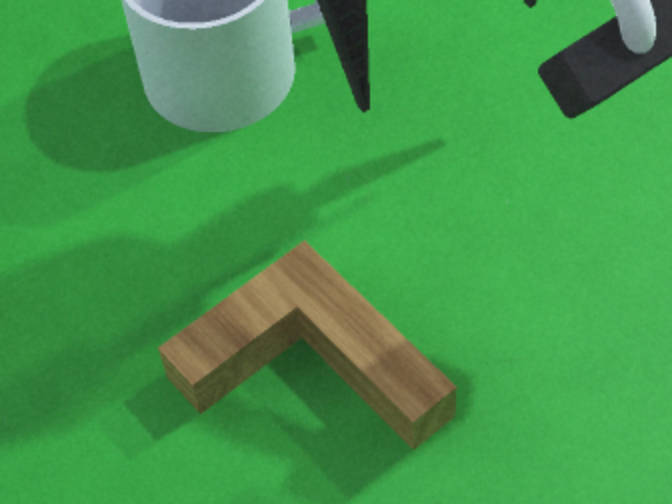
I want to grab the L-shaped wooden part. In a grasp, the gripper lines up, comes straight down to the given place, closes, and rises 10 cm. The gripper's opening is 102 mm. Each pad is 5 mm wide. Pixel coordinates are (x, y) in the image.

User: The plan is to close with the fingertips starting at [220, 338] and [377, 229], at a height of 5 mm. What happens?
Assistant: A finger hits the L-shaped wooden part on the way in.
